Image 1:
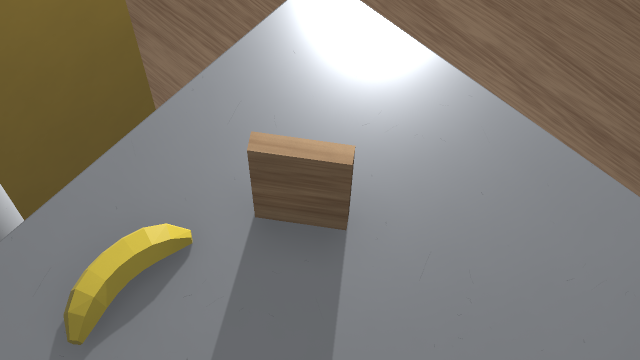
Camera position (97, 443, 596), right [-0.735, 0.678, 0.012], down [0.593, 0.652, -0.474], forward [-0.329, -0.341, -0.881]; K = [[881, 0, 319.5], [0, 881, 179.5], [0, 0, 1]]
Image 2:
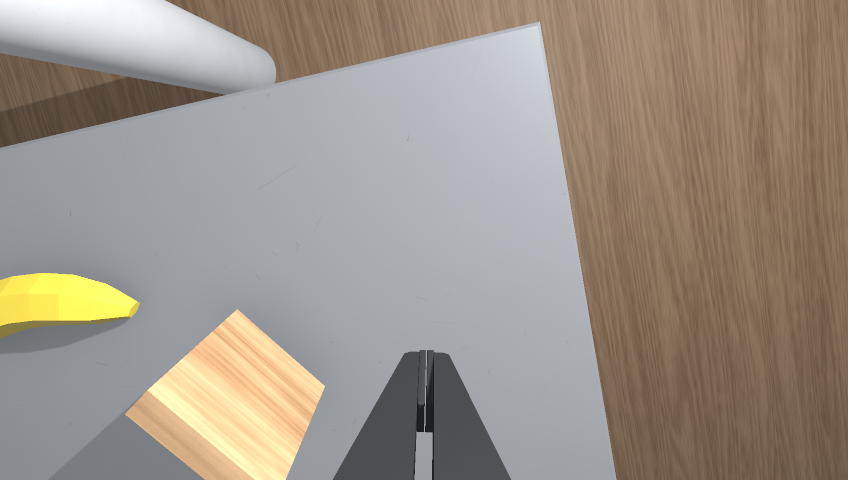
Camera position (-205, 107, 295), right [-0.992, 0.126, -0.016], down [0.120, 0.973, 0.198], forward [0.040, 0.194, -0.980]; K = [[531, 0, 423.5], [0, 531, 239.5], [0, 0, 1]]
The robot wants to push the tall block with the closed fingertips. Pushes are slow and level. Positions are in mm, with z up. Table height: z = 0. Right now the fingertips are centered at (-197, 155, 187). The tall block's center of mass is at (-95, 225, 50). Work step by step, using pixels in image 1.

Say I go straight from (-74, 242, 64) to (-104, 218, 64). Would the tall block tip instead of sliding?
Center of mass: (301, 183)
Path: (295, 208) to (304, 160)
The push is 64 mm up, and the edge of the base is 7 mm past the center of mass.
Tipping takes table friction over about 0.1, and most tables have more.
Answer: Yes
